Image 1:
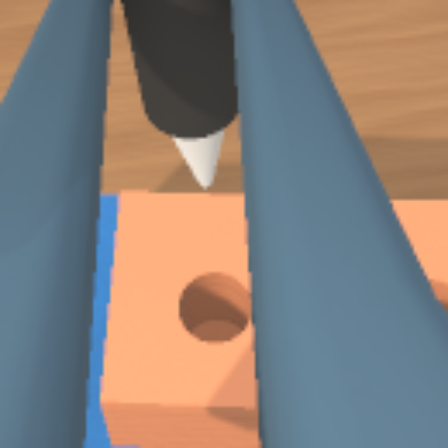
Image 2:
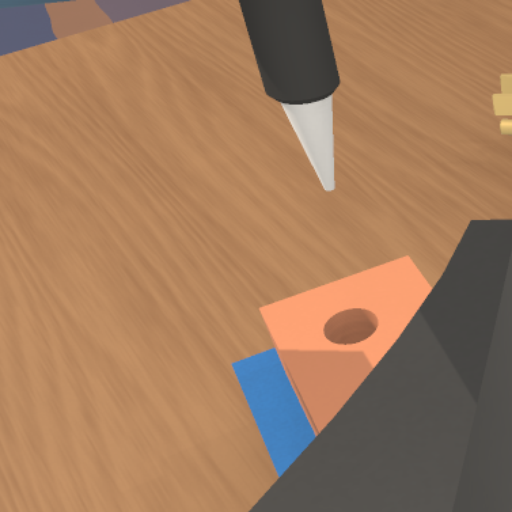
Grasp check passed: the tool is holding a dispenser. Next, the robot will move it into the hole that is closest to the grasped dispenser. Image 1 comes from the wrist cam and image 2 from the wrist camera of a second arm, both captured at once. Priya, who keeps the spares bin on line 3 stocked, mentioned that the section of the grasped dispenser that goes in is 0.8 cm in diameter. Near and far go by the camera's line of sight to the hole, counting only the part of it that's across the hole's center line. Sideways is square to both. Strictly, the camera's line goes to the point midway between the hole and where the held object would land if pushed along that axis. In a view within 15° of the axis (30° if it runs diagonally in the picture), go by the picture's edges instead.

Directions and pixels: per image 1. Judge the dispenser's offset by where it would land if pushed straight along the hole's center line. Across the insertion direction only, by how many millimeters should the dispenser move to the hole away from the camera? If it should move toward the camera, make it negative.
-3.5 mm
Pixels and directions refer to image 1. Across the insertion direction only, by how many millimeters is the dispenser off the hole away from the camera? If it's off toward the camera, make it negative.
+3.5 mm
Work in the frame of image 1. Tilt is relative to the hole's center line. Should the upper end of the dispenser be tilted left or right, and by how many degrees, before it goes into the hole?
Right, 3 degrees
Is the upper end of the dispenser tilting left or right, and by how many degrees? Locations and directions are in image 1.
Left, 3 degrees
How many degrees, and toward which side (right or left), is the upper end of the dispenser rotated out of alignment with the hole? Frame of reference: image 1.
3° to the left
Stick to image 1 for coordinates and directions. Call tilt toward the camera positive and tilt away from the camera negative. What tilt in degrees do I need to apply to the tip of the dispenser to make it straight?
-3°
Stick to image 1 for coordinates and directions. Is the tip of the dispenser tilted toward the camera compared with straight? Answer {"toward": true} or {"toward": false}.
{"toward": true}
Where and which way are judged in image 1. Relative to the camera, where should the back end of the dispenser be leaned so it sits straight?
Toward the camera
